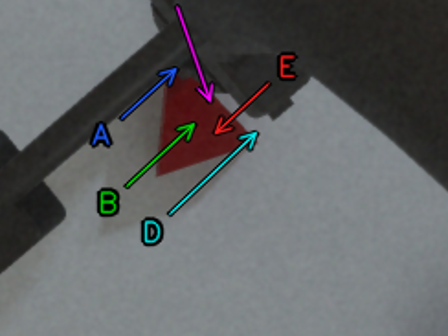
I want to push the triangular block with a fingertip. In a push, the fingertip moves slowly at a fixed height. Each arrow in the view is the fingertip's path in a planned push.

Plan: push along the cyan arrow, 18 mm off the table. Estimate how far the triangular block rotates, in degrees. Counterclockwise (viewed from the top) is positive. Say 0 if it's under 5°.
19
